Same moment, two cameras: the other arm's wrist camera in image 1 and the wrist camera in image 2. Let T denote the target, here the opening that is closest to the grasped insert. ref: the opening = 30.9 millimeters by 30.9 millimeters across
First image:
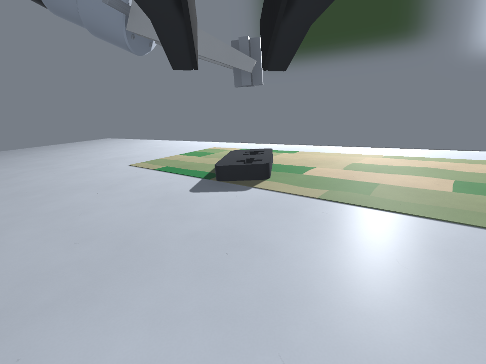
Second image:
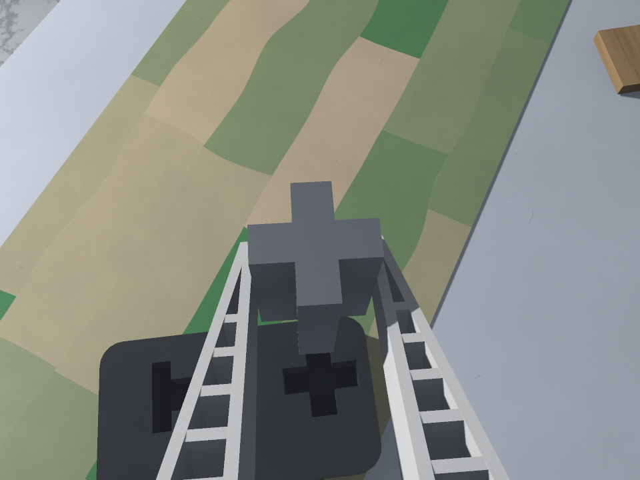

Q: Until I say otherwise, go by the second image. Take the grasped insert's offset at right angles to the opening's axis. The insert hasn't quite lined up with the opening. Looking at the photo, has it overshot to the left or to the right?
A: It has overshot to the left.
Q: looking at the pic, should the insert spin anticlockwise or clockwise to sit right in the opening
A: anticlockwise
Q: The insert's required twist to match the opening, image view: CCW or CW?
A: CCW
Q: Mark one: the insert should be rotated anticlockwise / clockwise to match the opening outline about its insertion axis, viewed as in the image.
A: anticlockwise
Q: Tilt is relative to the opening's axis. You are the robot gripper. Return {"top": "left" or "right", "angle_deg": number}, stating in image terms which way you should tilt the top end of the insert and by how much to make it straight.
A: {"top": "left", "angle_deg": 2}
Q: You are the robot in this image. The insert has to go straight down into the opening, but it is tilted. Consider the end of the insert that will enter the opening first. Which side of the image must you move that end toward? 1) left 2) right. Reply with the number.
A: 2
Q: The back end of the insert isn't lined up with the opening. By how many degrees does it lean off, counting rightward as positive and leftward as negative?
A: +2°
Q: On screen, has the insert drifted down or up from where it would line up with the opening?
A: Up
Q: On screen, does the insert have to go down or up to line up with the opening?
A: Down
